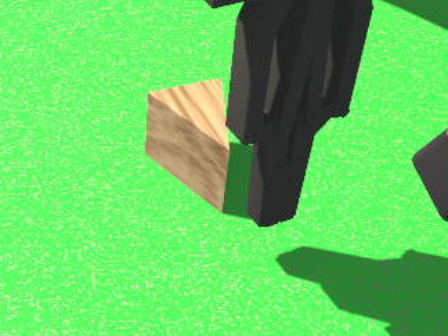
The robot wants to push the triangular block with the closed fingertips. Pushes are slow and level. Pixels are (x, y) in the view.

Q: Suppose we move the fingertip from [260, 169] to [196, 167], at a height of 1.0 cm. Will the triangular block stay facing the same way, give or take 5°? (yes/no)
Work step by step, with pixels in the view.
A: In the view, it goes mostly left.
The center of mass is at [196, 137]. Projected to the push's height, it's at [194, 152].
The push's line passes below the center of mass.
Pushing left, below the center of mass, turns it clockwise.
Answer: no
